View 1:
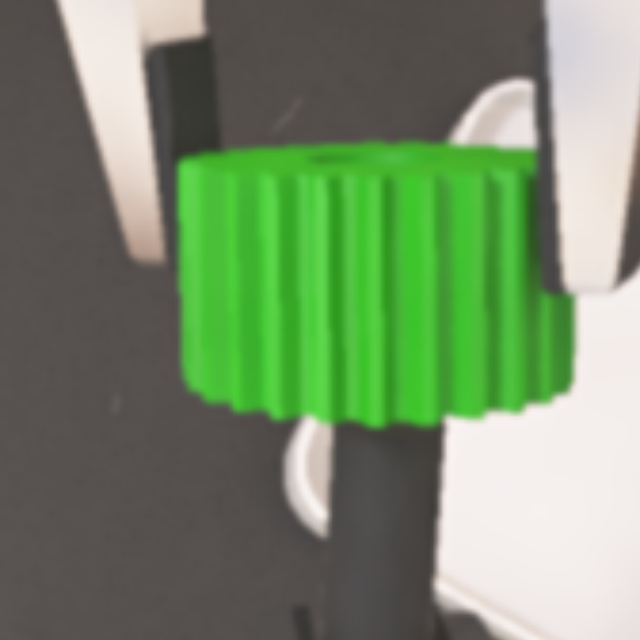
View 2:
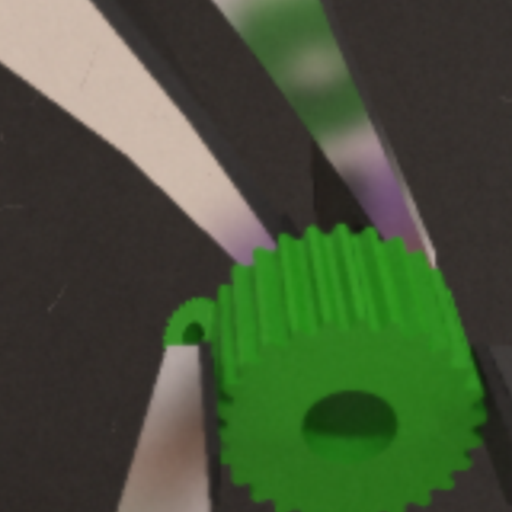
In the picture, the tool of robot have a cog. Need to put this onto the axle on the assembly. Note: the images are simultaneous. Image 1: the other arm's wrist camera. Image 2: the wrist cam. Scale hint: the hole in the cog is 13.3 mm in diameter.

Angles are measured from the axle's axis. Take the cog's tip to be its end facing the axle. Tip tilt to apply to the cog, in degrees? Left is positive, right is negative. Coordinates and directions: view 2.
-4°

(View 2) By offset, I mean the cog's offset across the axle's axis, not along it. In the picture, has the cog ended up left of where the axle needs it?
Yes

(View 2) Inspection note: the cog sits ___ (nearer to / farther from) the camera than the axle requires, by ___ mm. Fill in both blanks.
Nearer to, 21.3 mm

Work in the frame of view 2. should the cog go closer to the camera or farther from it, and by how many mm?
farther from the camera, 21.3 mm

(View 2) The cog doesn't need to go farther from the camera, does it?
Yes, it does.
